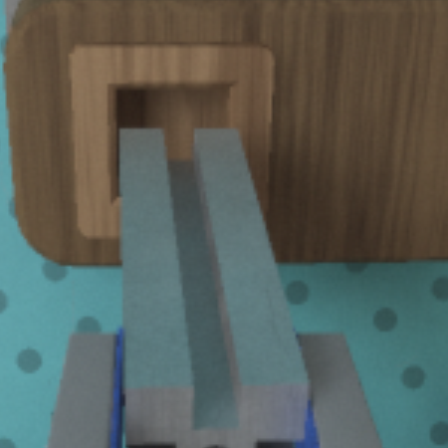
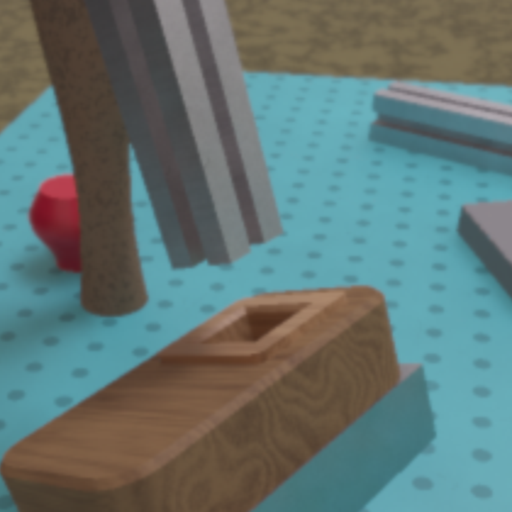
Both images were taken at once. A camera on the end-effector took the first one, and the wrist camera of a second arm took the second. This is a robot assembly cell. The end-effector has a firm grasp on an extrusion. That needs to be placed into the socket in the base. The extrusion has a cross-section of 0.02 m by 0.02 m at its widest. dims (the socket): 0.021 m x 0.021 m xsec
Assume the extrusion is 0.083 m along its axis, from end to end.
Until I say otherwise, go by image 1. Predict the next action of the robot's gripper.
It's lined up and straight, so push it straight in.
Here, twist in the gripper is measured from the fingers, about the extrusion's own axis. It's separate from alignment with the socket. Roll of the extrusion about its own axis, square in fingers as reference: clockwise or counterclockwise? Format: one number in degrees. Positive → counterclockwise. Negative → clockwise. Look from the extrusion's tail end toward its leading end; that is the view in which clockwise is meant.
0
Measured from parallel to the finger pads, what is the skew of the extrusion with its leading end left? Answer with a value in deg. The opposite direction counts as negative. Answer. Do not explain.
+2
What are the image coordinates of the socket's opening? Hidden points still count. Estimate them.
(172, 146)
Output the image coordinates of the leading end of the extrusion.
(177, 184)
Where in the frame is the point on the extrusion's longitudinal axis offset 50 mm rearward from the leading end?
(196, 322)
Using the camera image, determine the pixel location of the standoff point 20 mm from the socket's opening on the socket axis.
(178, 186)
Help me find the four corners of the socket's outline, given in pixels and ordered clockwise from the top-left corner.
(114, 90), (230, 90), (226, 198), (117, 199)
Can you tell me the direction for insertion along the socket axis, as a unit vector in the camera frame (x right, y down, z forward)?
[-0.08, -0.55, 0.83]
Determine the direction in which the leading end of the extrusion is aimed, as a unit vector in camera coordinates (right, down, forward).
[-0.07, -0.55, 0.83]
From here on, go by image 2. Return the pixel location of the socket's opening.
(249, 323)
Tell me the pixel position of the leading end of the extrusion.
(227, 251)
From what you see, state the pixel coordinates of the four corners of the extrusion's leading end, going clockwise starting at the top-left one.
(172, 270), (224, 240), (283, 232), (231, 263)
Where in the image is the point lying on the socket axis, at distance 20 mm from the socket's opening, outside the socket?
(226, 244)
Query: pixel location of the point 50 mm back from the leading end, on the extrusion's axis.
(160, 20)
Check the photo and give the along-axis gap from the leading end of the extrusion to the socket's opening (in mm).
18.3 mm
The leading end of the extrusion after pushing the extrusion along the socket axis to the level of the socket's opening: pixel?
(248, 323)
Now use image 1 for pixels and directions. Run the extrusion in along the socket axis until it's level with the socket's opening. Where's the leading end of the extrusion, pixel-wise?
(172, 147)
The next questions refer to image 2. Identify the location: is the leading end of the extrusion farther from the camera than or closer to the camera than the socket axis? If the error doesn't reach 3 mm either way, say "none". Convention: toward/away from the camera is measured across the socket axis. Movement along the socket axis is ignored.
none
